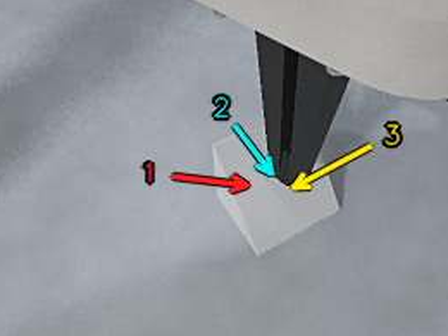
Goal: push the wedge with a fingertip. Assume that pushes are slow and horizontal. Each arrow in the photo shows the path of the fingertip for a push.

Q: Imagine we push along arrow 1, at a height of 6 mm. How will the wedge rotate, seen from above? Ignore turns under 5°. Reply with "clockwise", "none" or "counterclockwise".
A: counterclockwise
